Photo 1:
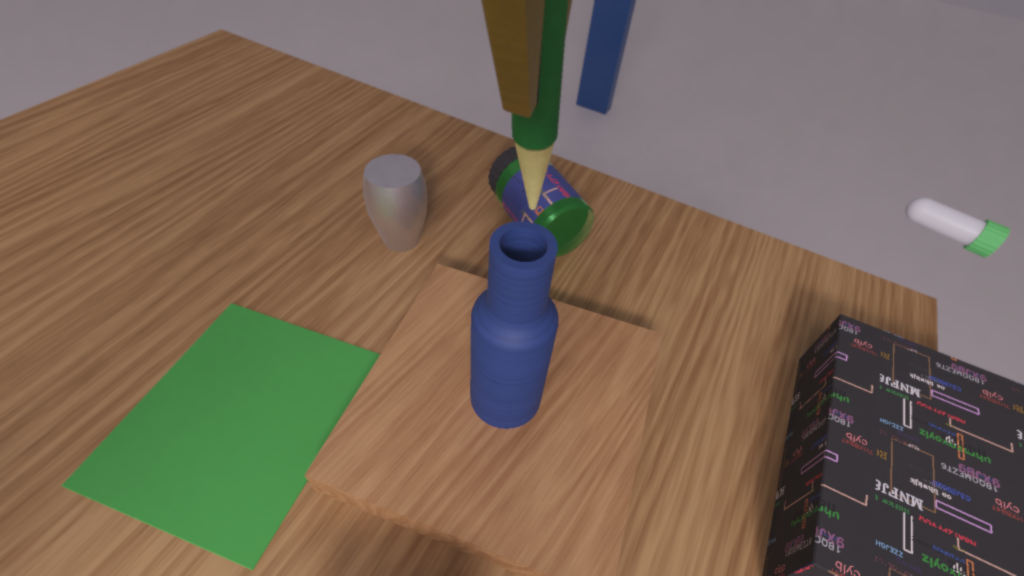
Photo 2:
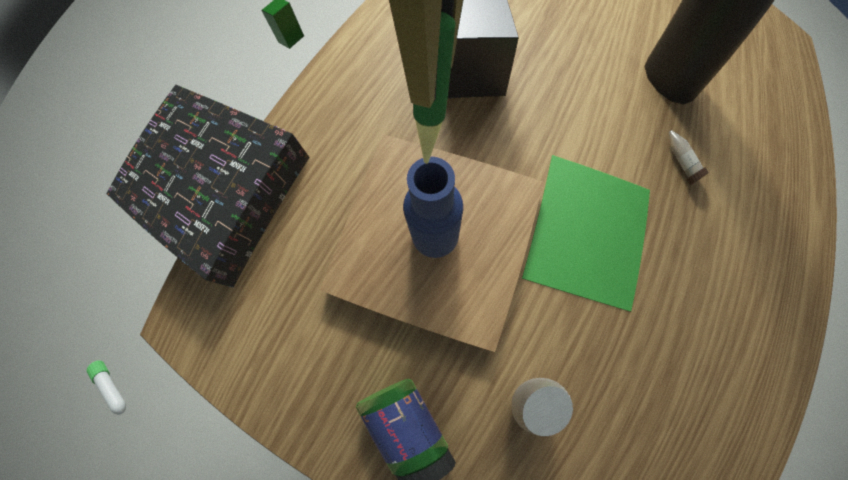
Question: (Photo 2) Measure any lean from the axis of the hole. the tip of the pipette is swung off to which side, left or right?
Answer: left
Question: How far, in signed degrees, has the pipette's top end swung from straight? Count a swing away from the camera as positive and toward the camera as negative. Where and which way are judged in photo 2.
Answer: +10°
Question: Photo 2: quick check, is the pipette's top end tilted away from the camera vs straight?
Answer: yes
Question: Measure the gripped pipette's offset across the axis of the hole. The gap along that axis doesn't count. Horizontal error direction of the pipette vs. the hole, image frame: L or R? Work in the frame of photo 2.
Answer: L
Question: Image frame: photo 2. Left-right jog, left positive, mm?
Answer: -1.3 mm
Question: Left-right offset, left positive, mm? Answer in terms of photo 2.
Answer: 1.3 mm
